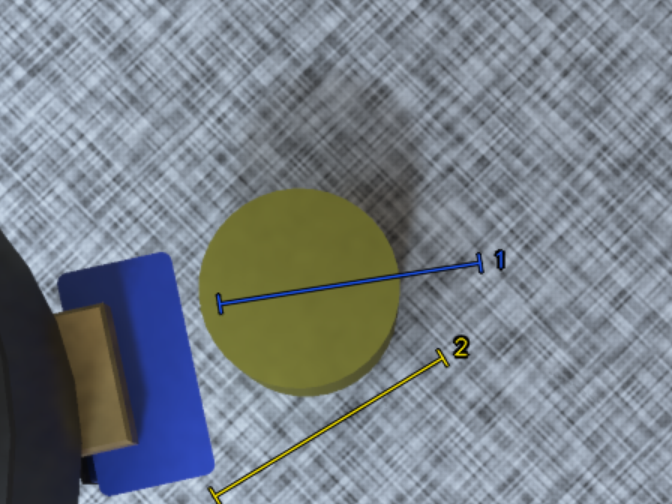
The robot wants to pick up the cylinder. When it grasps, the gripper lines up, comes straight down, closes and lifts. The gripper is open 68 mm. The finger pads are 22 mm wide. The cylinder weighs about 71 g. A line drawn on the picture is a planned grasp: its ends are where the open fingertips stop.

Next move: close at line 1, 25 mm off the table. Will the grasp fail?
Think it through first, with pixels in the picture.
Open fingertips: (219, 304) and (480, 262)
Way in: a finger hits the cylinder at (217, 339).
Answer: Yes.
